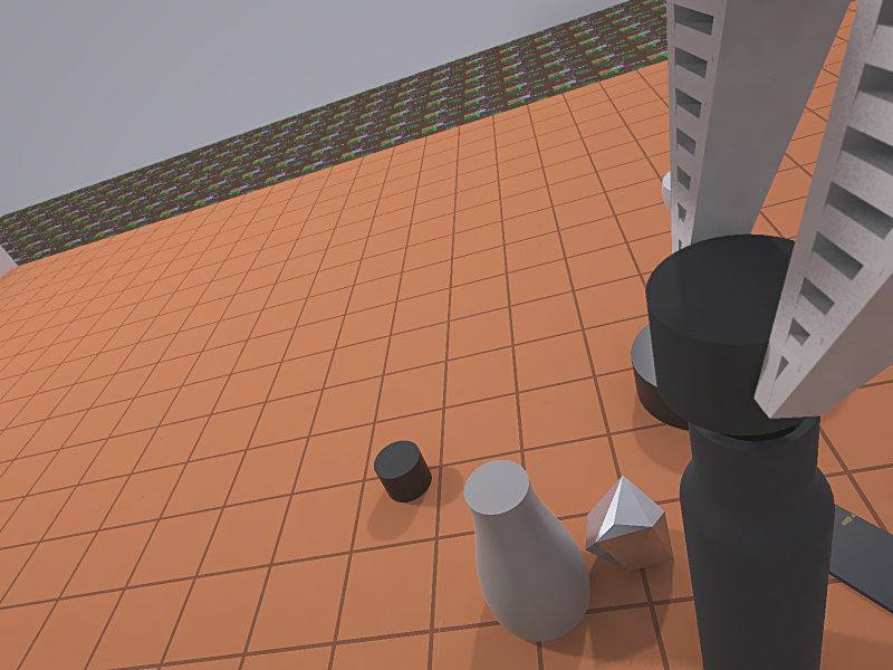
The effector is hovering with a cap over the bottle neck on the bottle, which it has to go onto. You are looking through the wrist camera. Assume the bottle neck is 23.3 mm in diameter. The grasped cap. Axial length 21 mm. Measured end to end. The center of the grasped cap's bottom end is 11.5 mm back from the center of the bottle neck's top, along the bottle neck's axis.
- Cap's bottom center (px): (736, 375)
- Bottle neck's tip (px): (750, 404)
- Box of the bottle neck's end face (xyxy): [688, 365, 817, 448]
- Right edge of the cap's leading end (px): (826, 376)
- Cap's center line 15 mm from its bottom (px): (736, 313)
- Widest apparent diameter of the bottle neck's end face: 129 px
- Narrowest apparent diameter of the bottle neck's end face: 82 px
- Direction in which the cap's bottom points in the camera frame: [0.30, 0.73, 0.62]
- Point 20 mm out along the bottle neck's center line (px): (748, 324)
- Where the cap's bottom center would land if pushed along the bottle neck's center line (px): (738, 419)
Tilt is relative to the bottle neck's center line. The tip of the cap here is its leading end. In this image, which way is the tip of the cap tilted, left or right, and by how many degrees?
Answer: Left, 2 degrees
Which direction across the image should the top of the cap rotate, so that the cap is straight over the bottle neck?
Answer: Left
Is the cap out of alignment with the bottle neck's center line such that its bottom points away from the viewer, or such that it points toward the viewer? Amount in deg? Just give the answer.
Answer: 3° away
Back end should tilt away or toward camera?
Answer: away
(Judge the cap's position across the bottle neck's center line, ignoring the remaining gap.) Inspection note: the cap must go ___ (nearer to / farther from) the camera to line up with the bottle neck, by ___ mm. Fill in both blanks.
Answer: Farther from, 4 mm
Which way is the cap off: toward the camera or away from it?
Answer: Toward the camera, 4 mm.
